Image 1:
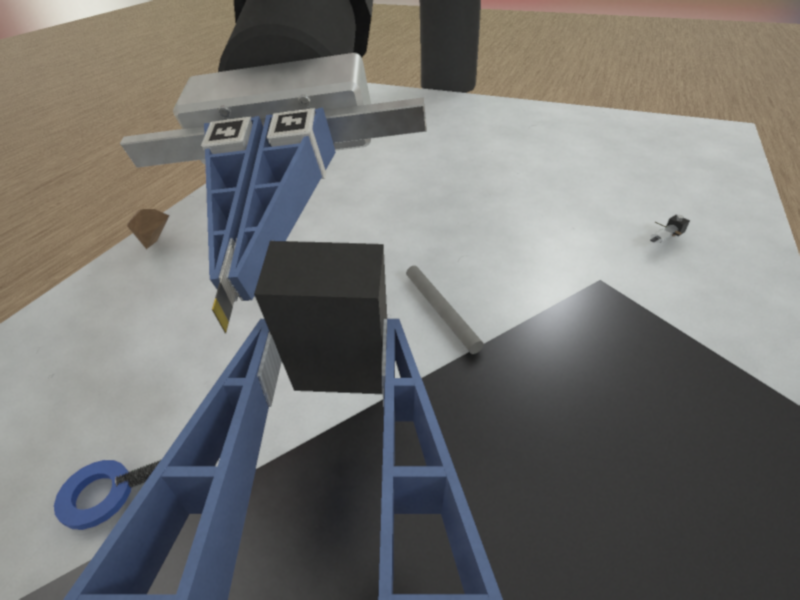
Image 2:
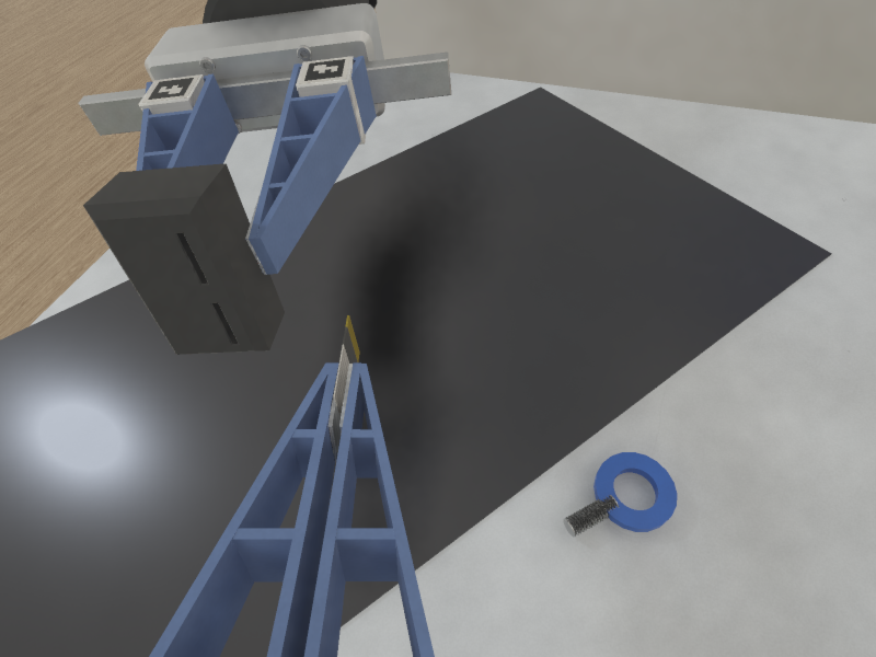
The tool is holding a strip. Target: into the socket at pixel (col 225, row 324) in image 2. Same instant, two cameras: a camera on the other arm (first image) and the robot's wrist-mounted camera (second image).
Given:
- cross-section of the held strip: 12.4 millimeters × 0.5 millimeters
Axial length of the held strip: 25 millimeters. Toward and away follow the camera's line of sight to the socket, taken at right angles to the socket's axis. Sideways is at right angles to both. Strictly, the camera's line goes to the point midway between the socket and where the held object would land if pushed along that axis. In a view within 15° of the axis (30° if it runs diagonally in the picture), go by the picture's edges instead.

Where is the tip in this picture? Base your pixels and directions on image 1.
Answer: [219, 321]

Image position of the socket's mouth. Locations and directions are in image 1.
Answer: [320, 316]

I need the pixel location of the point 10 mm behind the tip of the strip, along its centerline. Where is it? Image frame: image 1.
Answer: [226, 295]

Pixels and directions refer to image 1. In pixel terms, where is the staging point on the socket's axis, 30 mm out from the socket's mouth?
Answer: [334, 240]

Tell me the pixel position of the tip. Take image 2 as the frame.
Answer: [353, 334]

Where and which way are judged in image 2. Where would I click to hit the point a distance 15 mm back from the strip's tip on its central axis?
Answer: [346, 379]

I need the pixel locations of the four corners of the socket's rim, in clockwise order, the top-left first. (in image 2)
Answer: [211, 304], [217, 303], [238, 344], [232, 344]

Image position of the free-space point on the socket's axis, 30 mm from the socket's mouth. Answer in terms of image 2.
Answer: [174, 424]

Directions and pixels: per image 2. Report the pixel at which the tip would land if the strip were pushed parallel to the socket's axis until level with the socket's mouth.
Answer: [353, 334]

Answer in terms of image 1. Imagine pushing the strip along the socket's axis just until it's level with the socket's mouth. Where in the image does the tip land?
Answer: [219, 322]

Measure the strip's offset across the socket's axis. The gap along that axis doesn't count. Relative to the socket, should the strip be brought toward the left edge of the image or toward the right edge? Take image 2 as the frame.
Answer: It should be brought toward the left edge.

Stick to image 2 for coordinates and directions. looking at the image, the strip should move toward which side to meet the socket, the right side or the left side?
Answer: the left side

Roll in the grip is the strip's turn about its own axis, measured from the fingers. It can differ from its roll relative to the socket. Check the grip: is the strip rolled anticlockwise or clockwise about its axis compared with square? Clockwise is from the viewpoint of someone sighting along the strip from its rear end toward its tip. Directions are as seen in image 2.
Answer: anticlockwise

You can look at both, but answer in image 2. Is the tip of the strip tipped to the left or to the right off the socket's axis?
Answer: left

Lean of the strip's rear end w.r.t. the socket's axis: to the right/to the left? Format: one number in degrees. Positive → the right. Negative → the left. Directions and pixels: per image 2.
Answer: 2.7

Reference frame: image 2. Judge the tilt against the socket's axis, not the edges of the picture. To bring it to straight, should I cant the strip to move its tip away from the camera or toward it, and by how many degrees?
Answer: Tip toward the camera, 1.7°

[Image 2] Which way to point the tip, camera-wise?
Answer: Toward the camera.

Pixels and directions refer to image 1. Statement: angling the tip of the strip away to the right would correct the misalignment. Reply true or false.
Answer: false
